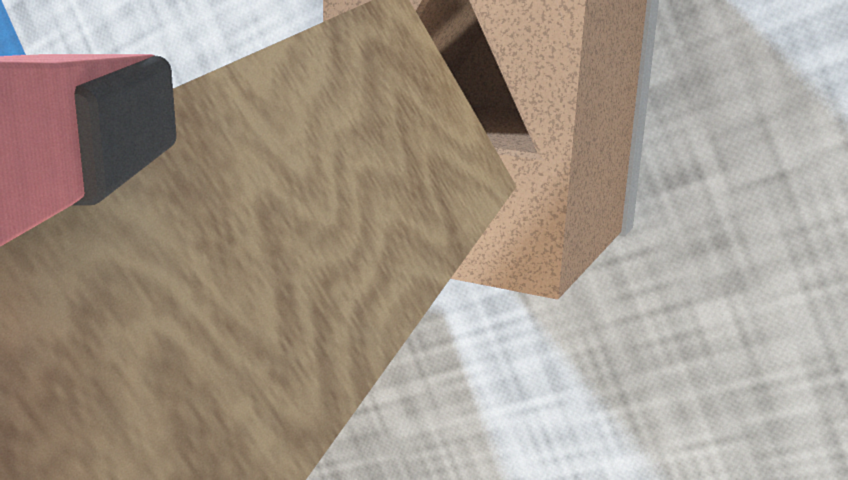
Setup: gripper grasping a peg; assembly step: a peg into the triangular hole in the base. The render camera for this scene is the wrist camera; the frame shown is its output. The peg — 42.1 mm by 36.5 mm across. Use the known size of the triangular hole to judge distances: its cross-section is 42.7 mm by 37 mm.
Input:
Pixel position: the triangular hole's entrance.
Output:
(443, 83)
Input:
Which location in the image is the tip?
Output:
(410, 116)
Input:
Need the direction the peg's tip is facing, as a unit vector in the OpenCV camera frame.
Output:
[0.32, -0.38, 0.87]
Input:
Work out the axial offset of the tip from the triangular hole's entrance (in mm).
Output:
20.7
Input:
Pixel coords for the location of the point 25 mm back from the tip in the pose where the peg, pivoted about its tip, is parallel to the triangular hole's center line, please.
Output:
(347, 138)
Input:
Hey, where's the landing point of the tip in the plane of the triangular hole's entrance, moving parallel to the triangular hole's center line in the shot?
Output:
(452, 101)
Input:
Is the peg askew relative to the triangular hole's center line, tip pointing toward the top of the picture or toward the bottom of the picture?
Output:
up
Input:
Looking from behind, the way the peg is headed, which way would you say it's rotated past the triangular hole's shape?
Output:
Counterclockwise.
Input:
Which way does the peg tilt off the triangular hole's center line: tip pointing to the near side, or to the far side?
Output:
far side
